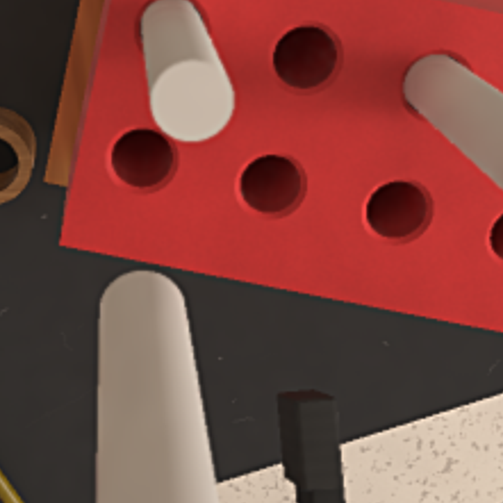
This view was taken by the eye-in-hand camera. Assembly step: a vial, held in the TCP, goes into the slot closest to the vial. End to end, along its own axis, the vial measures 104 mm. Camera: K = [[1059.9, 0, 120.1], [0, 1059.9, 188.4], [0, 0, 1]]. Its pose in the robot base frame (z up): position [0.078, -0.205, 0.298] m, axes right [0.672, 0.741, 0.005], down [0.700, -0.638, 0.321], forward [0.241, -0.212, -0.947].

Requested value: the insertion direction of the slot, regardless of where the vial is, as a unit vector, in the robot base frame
[0.00, 0.00, -1.00]
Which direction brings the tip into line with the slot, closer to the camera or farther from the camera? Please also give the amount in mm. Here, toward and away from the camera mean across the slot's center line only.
0 mm
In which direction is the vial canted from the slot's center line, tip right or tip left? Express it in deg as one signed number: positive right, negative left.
-1
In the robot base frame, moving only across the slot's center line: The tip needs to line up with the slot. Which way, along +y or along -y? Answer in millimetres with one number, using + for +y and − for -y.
2
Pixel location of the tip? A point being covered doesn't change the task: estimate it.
x=142, y=307
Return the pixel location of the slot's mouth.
x=142, y=159
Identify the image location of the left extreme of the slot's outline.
x=111, y=161
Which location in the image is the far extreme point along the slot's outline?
x=144, y=189
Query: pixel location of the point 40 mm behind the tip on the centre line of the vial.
x=153, y=461
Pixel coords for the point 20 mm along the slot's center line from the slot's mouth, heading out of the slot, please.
x=144, y=191
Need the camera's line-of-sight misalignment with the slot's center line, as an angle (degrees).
17°
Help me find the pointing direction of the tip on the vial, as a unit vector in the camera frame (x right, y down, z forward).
[-0.01, -0.30, 0.95]
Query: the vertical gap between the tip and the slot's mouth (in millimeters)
69 mm
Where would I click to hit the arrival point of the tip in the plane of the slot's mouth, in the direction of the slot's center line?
x=133, y=161
